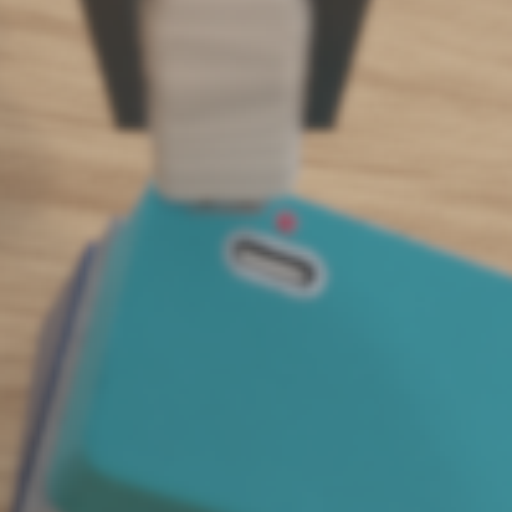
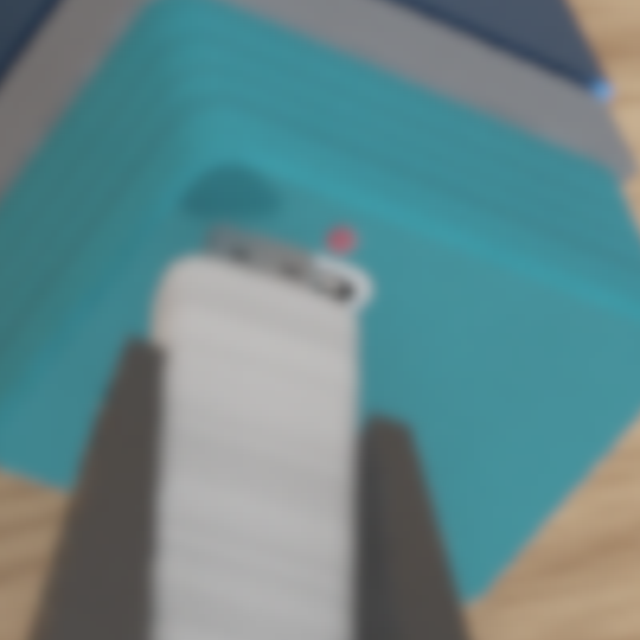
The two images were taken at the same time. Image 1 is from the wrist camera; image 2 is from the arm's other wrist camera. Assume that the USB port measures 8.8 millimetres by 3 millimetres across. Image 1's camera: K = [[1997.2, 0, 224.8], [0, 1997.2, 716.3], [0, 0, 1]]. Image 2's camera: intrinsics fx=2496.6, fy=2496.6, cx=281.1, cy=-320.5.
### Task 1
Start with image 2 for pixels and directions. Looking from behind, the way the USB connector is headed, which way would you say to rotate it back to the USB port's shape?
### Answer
Clockwise.

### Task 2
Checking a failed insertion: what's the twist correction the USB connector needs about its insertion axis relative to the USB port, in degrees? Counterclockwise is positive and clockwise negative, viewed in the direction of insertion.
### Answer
-15°

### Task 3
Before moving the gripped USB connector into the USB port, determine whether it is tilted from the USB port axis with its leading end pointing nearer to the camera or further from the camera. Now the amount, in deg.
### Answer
Further, 11°

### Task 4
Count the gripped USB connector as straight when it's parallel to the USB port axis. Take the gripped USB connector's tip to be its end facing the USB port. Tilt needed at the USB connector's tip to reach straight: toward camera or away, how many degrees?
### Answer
Toward, 11°

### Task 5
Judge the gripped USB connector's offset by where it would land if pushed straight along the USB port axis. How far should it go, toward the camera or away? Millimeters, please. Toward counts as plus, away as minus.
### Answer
-6.8 mm

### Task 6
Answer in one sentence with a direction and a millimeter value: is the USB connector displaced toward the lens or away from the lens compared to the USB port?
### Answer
It is displaced 6.8 mm toward the lens.

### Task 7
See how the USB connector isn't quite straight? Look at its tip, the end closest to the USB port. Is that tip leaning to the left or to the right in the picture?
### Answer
Right
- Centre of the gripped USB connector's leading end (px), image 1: (225, 203)
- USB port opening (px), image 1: (274, 263)
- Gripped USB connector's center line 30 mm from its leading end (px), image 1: (225, 39)
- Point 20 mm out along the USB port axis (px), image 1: (342, 182)
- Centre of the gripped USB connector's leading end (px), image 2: (260, 250)
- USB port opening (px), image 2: (306, 280)
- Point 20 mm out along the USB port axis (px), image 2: (372, 493)
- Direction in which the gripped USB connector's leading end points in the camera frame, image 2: [0.03, -0.38, 0.93]
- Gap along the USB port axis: 2.7 mm
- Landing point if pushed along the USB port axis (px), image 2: (253, 224)
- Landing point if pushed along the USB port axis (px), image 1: (217, 214)

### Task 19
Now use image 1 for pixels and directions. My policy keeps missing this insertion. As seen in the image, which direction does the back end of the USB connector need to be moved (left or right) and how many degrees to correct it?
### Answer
Right, 16 degrees

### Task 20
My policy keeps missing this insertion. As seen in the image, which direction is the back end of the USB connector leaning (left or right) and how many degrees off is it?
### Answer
Left, 16 degrees
